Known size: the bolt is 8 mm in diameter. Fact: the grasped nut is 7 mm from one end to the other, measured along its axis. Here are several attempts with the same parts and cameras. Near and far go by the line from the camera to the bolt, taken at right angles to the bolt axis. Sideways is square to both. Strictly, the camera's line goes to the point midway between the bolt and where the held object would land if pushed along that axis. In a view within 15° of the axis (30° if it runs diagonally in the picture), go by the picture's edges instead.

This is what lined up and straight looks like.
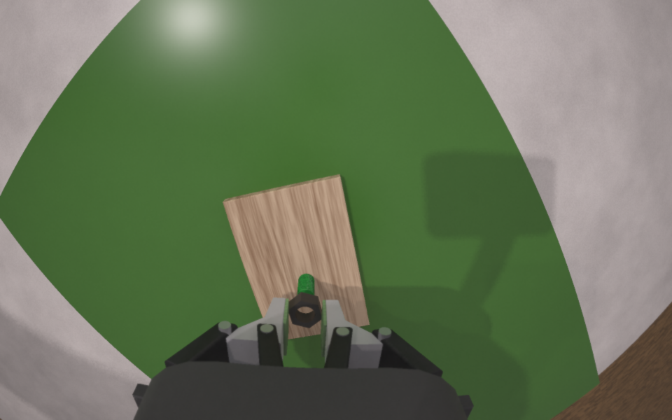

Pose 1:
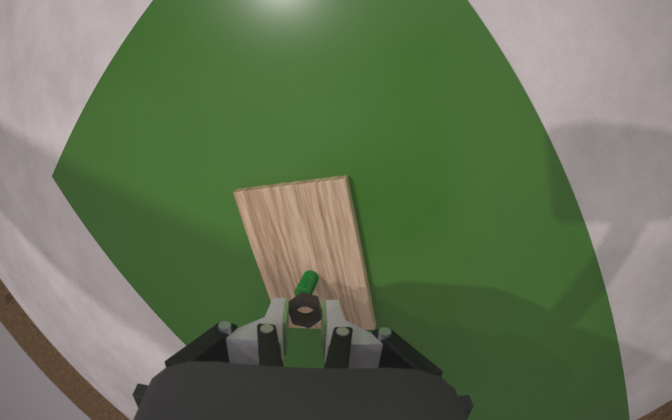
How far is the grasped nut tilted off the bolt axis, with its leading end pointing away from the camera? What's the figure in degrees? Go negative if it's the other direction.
12
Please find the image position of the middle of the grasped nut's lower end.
(305, 305)
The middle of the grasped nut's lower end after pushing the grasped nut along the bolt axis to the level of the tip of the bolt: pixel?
(310, 296)
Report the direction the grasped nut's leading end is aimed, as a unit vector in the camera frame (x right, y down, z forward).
[-0.05, -0.34, 0.94]

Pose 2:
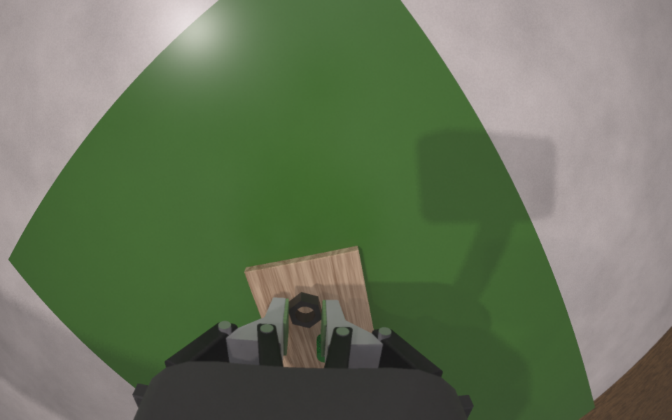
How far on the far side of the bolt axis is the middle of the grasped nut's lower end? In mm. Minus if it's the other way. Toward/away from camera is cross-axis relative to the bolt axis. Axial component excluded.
-31.8
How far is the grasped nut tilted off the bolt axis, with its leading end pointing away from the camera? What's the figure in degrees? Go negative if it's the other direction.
0
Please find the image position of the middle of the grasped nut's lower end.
(305, 305)
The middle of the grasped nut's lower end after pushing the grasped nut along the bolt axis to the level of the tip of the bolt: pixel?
(305, 304)
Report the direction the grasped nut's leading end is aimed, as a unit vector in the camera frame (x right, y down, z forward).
[-0.05, -0.34, 0.94]

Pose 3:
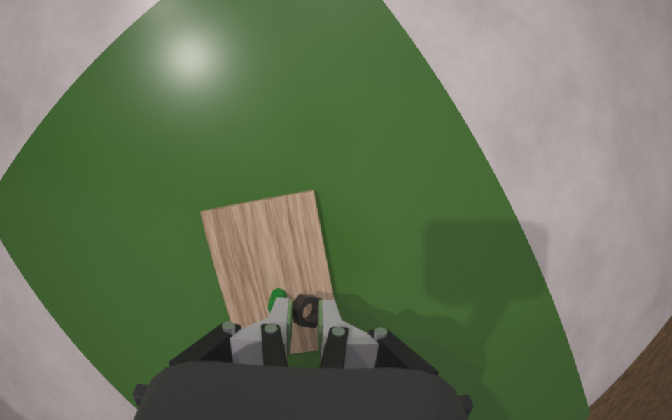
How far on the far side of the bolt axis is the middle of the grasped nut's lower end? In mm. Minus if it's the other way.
-3.7
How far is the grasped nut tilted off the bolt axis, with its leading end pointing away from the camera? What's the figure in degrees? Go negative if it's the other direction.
15
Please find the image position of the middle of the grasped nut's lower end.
(303, 308)
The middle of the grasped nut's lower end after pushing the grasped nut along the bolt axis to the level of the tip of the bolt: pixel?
(303, 305)
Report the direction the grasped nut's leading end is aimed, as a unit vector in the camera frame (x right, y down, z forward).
[-0.56, -0.01, 0.83]

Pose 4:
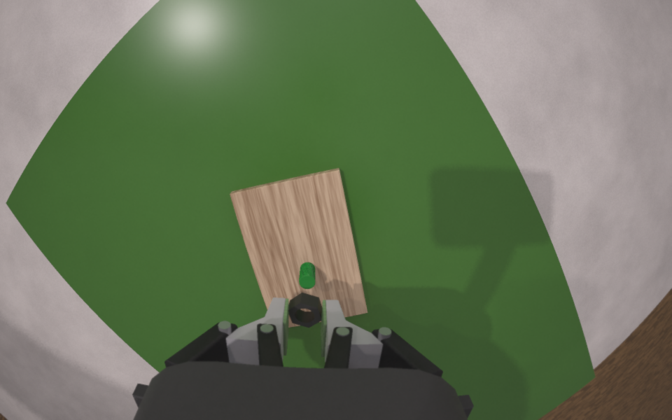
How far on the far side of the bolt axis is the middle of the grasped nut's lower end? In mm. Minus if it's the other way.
0.1
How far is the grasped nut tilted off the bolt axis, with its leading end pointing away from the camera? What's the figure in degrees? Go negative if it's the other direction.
-9
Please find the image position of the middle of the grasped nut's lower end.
(306, 304)
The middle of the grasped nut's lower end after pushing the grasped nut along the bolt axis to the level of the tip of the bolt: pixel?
(307, 282)
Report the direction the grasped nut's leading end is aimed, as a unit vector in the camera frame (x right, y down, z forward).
[0.05, -0.46, 0.88]

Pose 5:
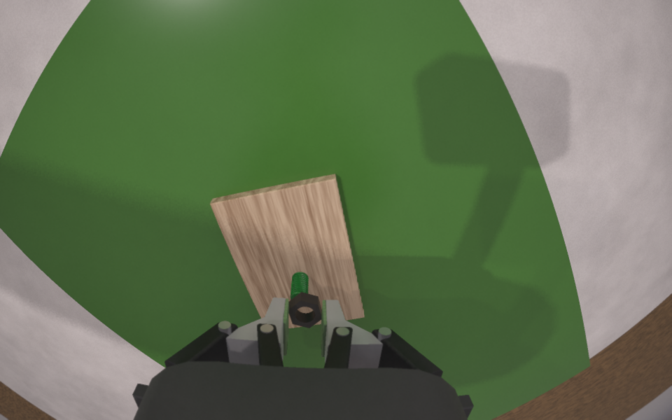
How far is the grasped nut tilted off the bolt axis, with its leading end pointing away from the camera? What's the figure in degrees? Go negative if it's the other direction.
11
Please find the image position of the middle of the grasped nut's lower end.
(305, 305)
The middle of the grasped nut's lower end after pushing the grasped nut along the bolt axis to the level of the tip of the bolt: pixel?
(305, 299)
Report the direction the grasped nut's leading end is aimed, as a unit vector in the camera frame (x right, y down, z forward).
[-0.05, -0.34, 0.94]

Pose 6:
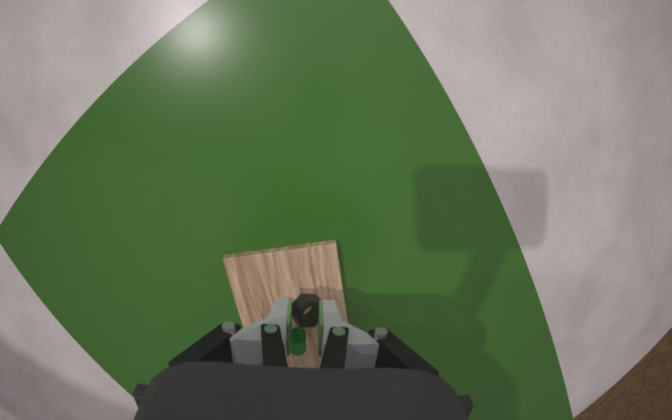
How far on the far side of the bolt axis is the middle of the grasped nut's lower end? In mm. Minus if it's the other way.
-28.2
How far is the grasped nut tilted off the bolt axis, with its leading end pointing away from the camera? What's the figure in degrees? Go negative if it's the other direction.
0
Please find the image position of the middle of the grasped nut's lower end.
(303, 306)
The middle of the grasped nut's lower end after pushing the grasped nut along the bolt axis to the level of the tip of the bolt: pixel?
(304, 301)
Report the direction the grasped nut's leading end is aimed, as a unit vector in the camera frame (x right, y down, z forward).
[-0.53, -0.30, 0.79]

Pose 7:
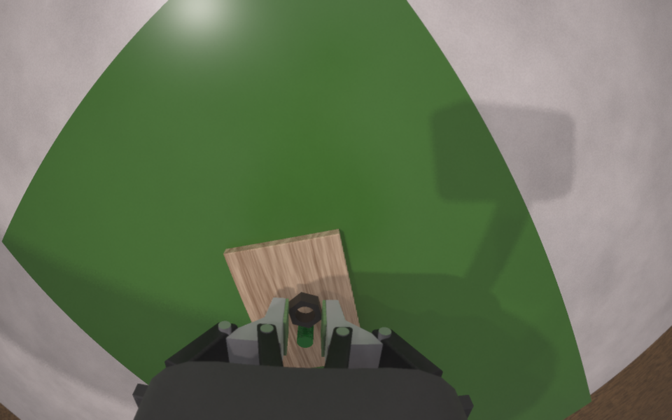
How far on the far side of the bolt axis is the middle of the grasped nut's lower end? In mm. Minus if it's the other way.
-23.7
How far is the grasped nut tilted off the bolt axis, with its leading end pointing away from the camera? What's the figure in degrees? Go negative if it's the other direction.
4
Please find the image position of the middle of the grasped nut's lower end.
(305, 305)
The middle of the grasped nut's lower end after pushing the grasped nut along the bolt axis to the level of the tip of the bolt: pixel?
(305, 304)
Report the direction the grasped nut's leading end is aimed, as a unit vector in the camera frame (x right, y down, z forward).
[-0.05, -0.34, 0.94]
